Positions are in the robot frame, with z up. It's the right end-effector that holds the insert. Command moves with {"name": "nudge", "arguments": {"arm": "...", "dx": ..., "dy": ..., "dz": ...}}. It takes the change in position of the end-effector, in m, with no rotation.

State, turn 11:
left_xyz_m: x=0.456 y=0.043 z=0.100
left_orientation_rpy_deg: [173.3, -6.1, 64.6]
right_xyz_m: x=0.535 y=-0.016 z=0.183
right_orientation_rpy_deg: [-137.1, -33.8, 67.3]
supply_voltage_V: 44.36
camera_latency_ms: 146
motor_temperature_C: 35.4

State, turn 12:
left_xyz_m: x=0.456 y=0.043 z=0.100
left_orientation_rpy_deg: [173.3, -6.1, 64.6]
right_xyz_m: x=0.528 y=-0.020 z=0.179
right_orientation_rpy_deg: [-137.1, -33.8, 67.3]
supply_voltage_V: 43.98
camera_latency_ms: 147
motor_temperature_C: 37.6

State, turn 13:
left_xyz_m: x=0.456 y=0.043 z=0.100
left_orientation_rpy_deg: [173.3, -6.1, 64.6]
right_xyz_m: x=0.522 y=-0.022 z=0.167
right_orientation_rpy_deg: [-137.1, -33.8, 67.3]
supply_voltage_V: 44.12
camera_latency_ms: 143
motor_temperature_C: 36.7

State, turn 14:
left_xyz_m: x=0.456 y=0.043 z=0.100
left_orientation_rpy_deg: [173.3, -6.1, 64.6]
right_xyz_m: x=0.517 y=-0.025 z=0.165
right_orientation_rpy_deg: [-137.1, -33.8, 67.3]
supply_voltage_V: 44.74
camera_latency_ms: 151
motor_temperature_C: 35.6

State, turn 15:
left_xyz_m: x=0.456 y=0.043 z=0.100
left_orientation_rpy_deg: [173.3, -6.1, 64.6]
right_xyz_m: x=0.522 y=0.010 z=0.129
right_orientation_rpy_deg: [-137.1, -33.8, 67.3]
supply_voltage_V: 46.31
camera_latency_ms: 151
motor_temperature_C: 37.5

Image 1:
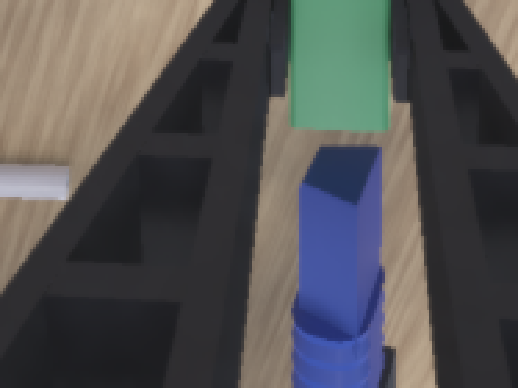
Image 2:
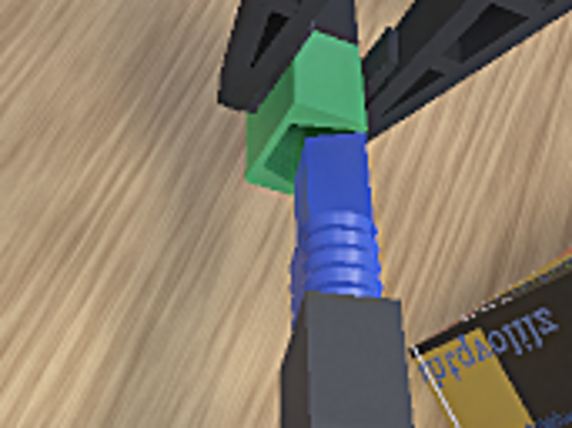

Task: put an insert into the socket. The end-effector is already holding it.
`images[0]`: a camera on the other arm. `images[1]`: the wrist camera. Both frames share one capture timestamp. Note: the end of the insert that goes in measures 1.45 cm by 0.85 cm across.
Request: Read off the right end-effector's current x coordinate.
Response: 0.522
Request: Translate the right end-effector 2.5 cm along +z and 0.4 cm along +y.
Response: {"name": "nudge", "arguments": {"arm": "right", "dx": 0.000, "dy": 0.004, "dz": 0.025}}
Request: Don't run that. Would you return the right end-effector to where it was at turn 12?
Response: {"name": "nudge", "arguments": {"arm": "right", "dx": 0.006, "dy": -0.030, "dz": 0.050}}
